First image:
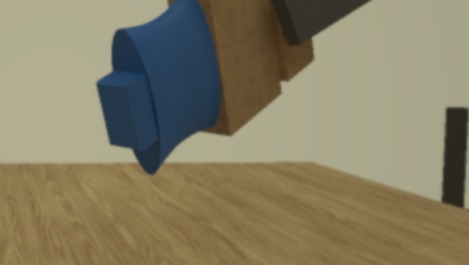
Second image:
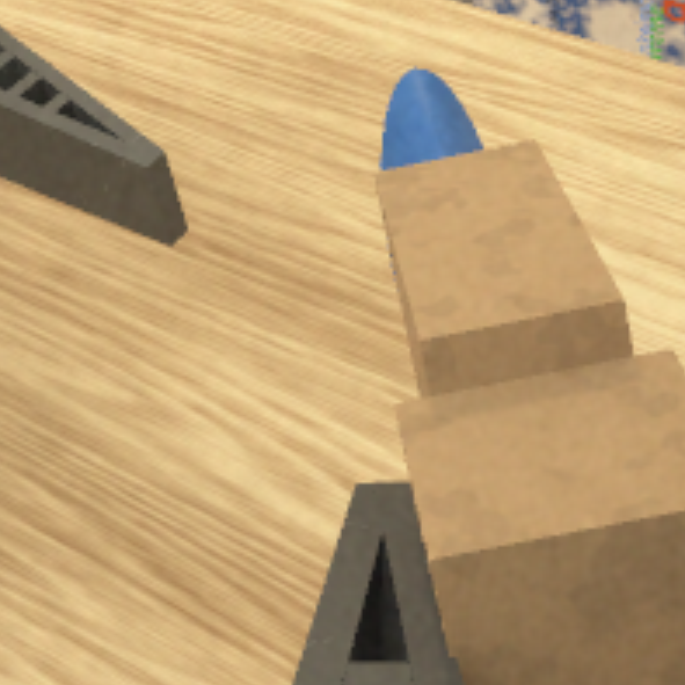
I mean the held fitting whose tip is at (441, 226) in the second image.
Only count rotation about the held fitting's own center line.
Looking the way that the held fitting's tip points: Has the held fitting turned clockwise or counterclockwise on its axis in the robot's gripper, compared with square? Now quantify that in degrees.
Counterclockwise, 12 degrees
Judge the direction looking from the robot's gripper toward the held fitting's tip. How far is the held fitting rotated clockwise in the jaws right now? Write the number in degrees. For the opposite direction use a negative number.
-12
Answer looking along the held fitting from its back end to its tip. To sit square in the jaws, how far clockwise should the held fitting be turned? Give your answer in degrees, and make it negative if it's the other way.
12
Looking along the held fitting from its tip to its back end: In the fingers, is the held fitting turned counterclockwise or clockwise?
Clockwise
